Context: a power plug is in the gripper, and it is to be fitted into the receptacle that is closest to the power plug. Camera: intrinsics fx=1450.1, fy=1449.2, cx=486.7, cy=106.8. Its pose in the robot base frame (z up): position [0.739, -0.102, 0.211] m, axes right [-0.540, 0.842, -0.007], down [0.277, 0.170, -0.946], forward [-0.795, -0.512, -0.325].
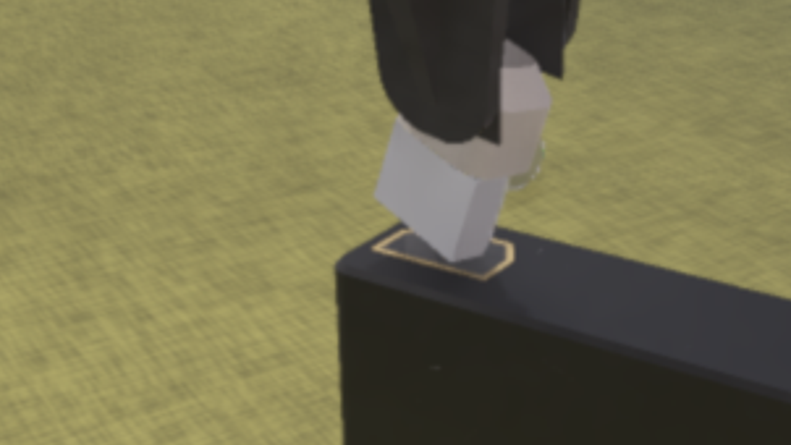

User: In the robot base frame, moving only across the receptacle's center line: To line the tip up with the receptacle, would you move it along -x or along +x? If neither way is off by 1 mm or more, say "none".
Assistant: -x
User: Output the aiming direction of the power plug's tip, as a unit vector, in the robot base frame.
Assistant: [0.07, -0.29, -0.95]
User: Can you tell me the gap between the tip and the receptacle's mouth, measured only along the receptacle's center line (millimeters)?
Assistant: 5.5
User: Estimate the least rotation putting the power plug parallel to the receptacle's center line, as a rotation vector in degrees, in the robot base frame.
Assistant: [17, 4, 0]
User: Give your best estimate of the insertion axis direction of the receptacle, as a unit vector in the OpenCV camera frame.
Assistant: [0.01, 0.95, 0.33]
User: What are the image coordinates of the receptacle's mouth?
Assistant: x=450, y=248
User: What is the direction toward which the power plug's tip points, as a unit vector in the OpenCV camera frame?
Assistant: [-0.28, 0.87, 0.40]
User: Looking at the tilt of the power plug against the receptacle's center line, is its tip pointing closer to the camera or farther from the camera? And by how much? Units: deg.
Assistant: 6° farther
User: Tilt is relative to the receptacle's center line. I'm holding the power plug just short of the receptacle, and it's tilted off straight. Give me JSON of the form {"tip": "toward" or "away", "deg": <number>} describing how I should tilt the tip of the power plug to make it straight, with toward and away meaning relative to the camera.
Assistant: {"tip": "toward", "deg": 6}
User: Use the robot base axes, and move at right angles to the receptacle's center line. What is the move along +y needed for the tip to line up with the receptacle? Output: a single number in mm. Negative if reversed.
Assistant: 1.6
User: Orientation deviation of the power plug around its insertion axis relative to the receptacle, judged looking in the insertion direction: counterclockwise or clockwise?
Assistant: clockwise
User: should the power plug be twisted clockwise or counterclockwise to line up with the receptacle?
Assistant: counterclockwise
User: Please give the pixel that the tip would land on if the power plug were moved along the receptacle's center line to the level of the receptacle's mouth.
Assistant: x=437, y=250
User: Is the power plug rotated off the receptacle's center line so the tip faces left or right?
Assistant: Left
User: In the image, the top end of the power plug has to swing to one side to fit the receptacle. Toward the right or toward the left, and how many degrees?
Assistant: Toward the left, 16°
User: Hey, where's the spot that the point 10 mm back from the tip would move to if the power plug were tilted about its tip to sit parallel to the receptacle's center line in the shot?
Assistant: x=436, y=175
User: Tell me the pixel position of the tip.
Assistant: x=437, y=224
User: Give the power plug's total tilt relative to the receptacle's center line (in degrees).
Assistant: 17
